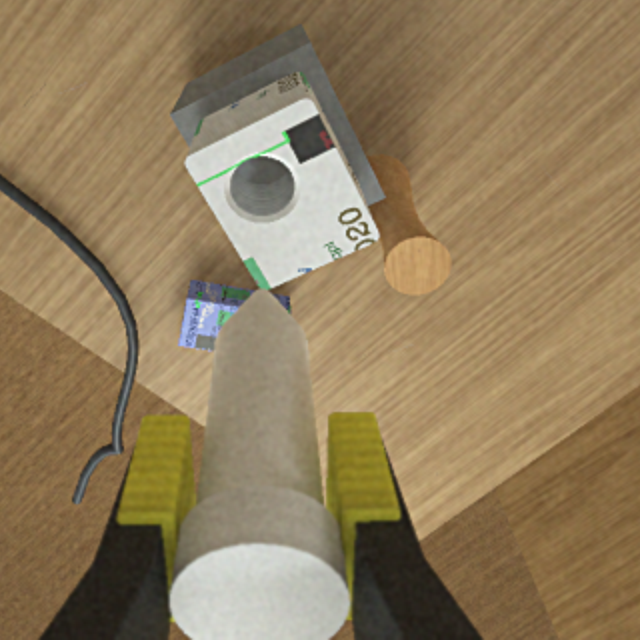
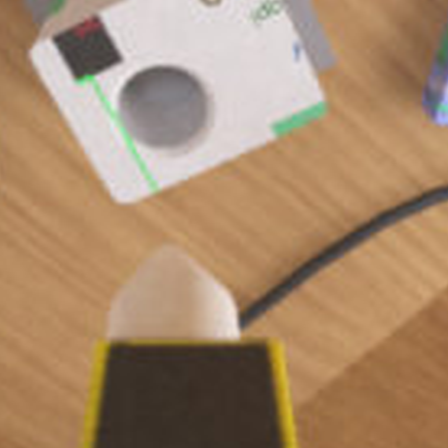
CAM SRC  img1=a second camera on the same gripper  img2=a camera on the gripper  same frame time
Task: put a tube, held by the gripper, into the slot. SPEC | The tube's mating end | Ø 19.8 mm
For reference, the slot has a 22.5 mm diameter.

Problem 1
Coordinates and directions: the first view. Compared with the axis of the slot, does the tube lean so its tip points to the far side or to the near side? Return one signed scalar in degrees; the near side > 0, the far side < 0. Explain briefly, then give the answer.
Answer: Tip at (261, 297)
50 mm back along its center line: (260, 482)
If it were straight, that would be at (261, 476)
The difference has a component of 5.7 px to the far side
At about 4.6 px/mm, that's 5.7 / 4.6 = 1.2 mm
Its rear end leans asin(1.2 / 50) = 1° that way, so its tip points to the near side
So: 1

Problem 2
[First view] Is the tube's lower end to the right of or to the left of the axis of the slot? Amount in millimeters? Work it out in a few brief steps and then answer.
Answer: Tip at (261, 297), slot at (262, 188)
Gap along the axis ≈ 61.1 mm
Pushed straight in, it lands at (261, 194)
Its miss has a component of 0.3 px left
Scale that way ≈ 2.93 px/mm
Offset = 0.3 / 2.93 = 0.1 mm
So: 0.1 mm left

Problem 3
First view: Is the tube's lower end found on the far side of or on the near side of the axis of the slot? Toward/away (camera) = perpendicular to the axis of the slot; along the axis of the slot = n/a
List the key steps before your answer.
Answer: The first view: tip at (261, 297), slot at (262, 188)
The second view: tip at (169, 255), slot at (162, 111)
Let g be the gap along the axis, d the offset away from the first view's camera, and s the offset to the right in the first view
s ≈ -0.1 mm
In the first view it looks 26.2 mm out along the axis: 0.4 g + 0.92 d = 26.2
In the second view it looks 2.1 mm across the axis (right is positive): 1.0 d - 0.02 s = 2.1
Solving: g = 60.7 mm, d = 2.1 mm
So: Far side
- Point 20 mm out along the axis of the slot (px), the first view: (262, 214)
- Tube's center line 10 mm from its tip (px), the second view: (171, 289)
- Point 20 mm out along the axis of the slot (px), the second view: (161, 148)
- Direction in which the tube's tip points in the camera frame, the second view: [-0.04, -0.34, 0.94]
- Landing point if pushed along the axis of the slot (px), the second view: (170, 111)
